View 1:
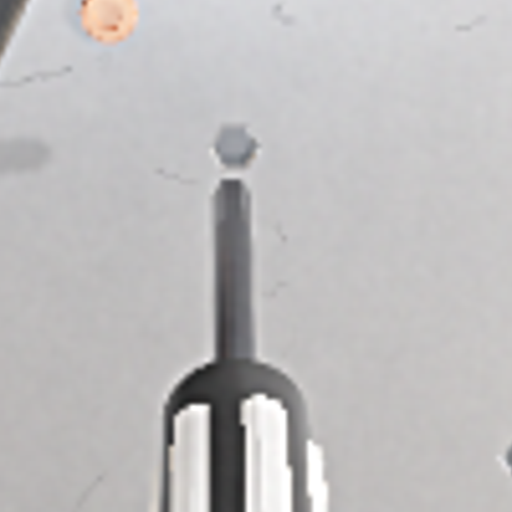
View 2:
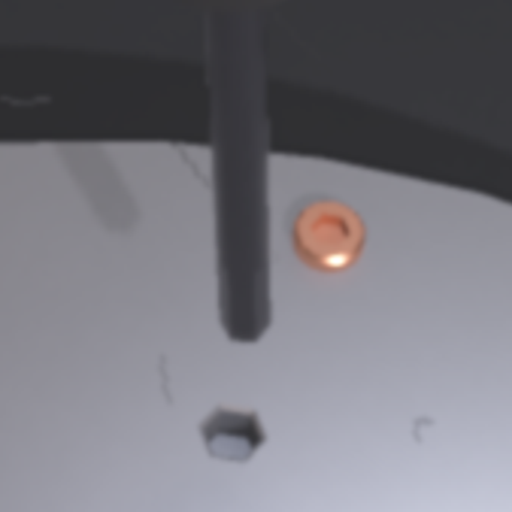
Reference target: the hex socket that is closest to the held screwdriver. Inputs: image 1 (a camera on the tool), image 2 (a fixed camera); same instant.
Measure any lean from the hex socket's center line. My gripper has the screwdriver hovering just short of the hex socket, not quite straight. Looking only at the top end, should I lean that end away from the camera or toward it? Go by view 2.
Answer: Away from the camera.

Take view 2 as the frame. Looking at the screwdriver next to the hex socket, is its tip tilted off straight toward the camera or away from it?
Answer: Its tip is tilted off away from the camera.

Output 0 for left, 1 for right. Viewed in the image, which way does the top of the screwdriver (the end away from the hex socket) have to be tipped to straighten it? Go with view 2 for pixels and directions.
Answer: 1

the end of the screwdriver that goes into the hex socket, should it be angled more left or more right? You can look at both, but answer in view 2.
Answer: left

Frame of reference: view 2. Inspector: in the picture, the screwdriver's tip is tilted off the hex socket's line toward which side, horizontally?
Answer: Right
